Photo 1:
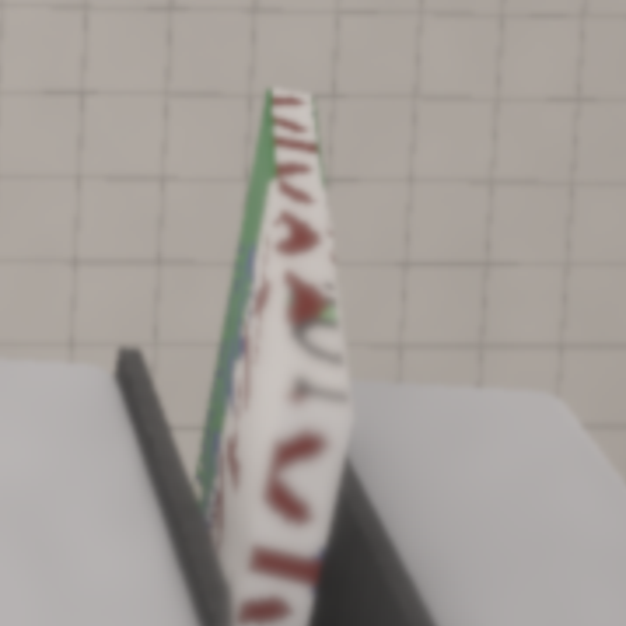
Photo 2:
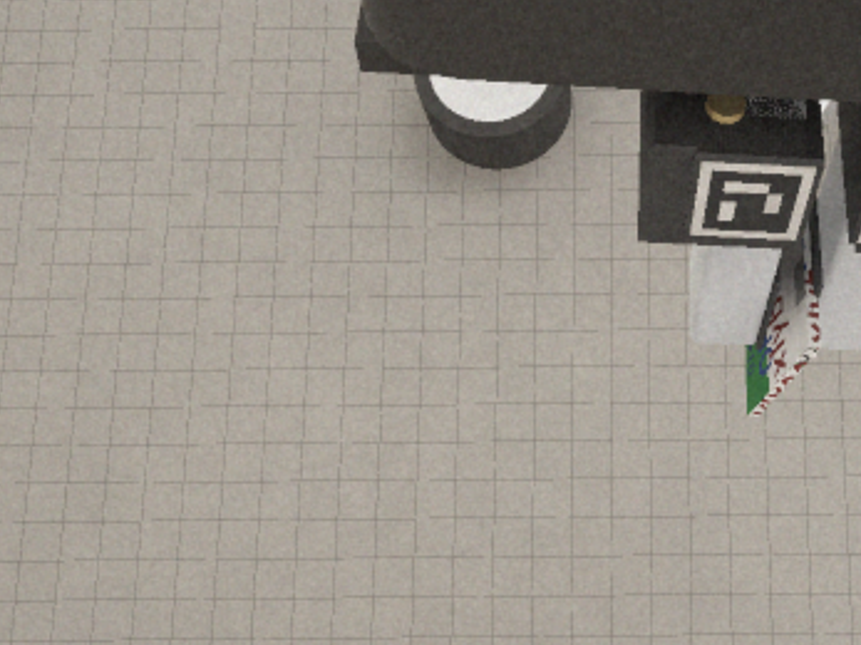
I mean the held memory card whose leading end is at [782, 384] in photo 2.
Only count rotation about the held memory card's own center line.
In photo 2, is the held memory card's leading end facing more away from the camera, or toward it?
toward
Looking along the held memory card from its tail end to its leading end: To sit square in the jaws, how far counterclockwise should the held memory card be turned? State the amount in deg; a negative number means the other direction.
-16
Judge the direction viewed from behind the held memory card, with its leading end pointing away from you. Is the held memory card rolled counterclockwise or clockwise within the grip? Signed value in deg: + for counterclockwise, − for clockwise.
16
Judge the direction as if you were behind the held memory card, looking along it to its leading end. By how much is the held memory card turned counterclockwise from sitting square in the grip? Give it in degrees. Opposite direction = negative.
16
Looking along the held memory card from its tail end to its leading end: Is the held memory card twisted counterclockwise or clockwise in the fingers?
counterclockwise
